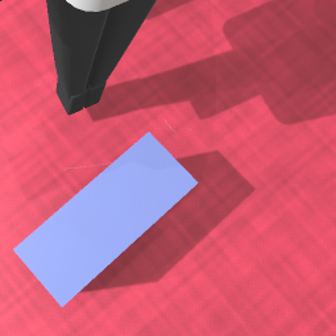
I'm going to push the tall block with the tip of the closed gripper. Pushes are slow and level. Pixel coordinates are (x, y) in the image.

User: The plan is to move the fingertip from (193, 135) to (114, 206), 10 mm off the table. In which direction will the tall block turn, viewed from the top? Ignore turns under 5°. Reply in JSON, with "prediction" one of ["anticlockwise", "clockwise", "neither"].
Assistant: {"prediction": "neither"}
